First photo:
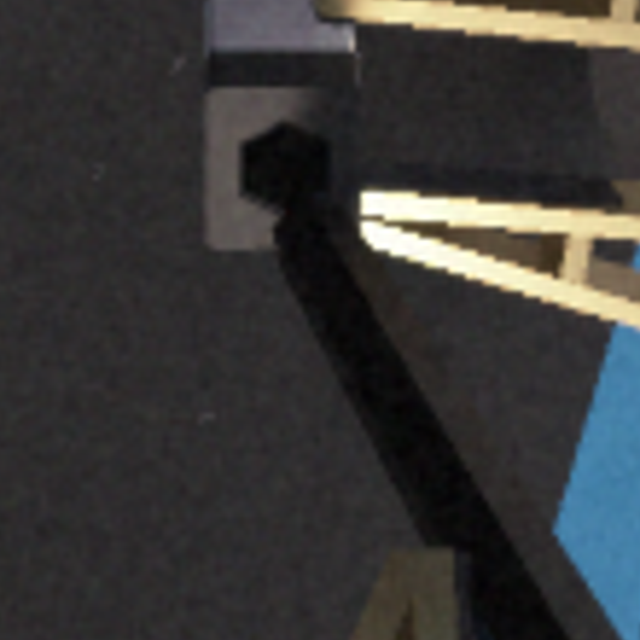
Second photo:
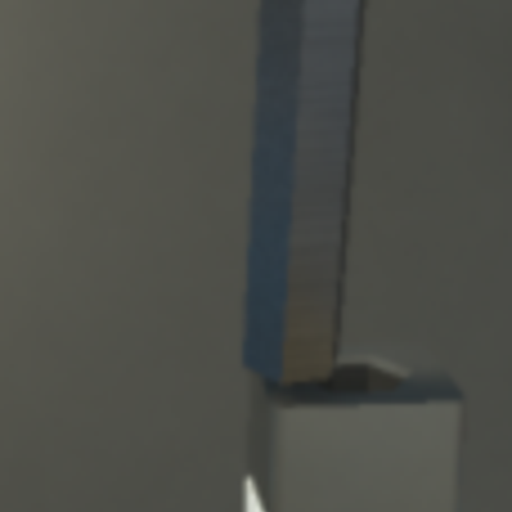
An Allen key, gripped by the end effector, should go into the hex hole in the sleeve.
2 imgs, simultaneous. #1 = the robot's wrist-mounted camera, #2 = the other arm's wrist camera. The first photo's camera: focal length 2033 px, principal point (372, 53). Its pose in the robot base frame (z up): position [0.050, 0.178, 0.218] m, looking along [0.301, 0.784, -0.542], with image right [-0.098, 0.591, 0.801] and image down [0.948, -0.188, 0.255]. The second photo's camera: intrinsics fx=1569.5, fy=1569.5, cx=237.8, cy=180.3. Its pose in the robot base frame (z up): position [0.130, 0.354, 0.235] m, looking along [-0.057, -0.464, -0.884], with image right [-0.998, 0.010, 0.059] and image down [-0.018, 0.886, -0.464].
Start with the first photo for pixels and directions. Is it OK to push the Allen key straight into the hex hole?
Not yet. Swing the Allen key's tail end 11° left, pivoting on its tip. Twist it 10° clockwise, as seen from its tail end. Shift the Allen key 2 mm left and 6 mm to the near side. Then slide it straight in.
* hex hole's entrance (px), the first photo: (285, 169)
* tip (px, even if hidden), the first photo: (311, 234)
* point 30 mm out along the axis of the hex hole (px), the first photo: (297, 324)
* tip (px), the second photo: (290, 364)
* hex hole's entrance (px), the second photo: (353, 373)
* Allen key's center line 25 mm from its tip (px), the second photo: (309, 56)
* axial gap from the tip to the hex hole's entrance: 2 mm
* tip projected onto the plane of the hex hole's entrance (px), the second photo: (290, 385)
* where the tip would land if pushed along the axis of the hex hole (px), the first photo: (311, 226)
